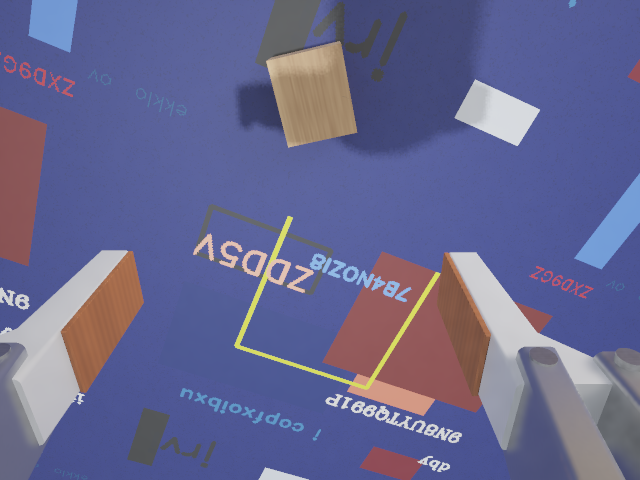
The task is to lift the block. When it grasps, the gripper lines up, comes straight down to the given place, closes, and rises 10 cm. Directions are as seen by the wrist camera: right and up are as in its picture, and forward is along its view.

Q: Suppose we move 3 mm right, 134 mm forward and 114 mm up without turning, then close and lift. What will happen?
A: It's held firmly, and lifts cleanly.

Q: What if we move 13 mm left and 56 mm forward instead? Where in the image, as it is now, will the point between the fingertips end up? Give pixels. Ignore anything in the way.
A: (265, 266)

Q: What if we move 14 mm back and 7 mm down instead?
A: (284, 309)

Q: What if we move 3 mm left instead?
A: (279, 276)
